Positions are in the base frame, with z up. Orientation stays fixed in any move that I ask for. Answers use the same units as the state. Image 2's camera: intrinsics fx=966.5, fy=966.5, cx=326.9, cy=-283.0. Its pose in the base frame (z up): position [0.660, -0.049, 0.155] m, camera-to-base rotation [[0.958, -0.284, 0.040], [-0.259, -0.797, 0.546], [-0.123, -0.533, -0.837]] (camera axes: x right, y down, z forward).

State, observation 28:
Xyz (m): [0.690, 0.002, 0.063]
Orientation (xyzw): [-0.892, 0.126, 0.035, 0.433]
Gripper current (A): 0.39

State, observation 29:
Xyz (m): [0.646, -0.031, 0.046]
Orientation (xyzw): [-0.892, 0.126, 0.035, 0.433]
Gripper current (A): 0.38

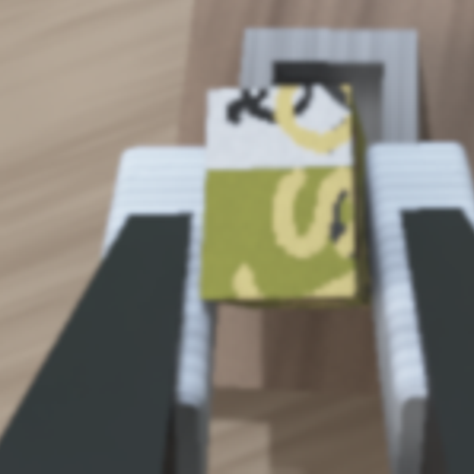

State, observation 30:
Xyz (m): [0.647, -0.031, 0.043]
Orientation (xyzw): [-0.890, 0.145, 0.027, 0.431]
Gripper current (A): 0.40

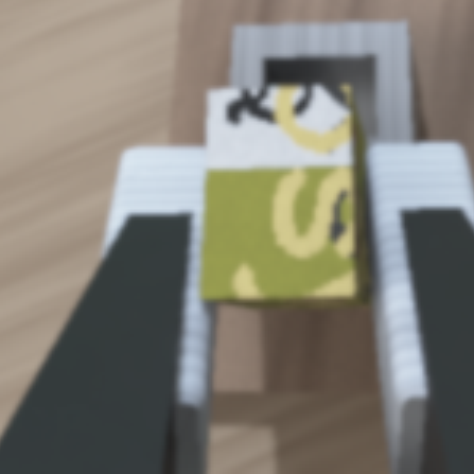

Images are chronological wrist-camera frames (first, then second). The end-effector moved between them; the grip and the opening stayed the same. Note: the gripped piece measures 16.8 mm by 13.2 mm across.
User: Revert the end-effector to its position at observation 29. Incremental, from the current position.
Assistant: [-0.001, 0.000, 0.003]
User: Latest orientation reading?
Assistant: [-0.890, 0.145, 0.027, 0.431]
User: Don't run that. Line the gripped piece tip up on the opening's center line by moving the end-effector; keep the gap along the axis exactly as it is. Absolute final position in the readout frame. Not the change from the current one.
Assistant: [0.650, -0.021, 0.043]
